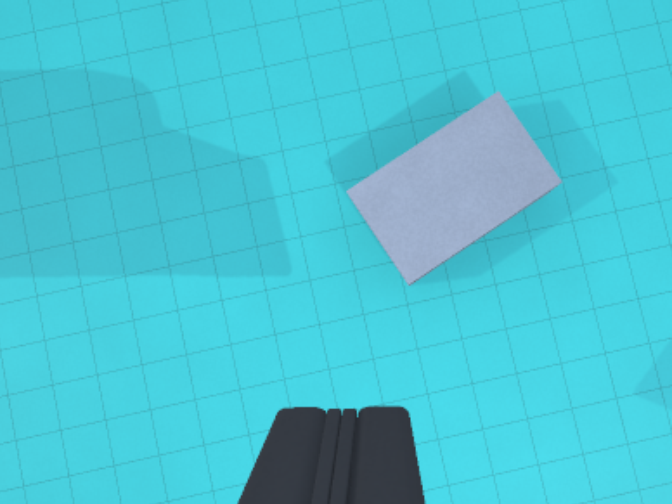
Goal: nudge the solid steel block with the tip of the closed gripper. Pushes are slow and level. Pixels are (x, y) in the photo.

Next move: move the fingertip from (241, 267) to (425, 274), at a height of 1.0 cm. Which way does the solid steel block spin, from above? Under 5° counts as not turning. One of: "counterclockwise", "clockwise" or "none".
counterclockwise
